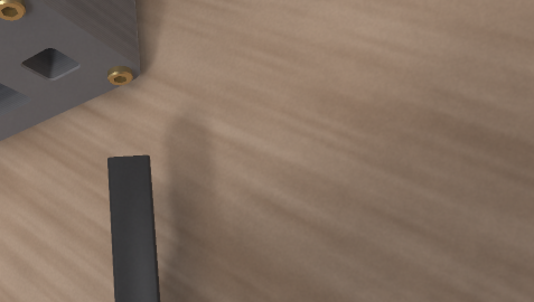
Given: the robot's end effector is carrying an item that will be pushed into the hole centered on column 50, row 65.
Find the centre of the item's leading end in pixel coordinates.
(129, 164)
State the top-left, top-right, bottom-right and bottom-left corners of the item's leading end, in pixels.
(106, 156), (150, 154), (149, 172), (109, 174)
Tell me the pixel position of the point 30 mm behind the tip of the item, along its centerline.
(136, 291)
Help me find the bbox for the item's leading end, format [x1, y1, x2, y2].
[106, 154, 150, 174]
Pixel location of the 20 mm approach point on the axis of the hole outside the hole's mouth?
(54, 138)
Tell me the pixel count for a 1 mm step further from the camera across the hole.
2.2
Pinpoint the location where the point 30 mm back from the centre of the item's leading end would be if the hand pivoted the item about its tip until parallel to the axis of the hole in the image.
(138, 292)
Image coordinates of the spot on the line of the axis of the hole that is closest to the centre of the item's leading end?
(55, 183)
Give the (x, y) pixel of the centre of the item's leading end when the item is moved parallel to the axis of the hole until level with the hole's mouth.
(120, 41)
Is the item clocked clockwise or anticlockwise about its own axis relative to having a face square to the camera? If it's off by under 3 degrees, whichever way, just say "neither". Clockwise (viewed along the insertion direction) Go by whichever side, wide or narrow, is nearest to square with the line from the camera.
neither
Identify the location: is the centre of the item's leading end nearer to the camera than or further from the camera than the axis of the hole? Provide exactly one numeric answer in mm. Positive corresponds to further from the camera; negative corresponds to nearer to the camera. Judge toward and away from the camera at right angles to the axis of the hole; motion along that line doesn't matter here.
-9.8
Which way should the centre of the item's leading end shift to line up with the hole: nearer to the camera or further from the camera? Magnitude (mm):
Further, 9.8 mm
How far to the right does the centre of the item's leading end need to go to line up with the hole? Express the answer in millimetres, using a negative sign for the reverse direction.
-17.5
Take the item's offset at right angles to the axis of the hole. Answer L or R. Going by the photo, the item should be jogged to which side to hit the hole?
L
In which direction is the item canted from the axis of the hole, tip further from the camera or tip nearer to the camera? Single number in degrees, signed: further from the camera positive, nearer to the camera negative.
2.5
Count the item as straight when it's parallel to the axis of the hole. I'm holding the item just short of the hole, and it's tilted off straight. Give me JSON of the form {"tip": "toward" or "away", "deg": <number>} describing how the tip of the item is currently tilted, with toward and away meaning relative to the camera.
{"tip": "away", "deg": 2.5}
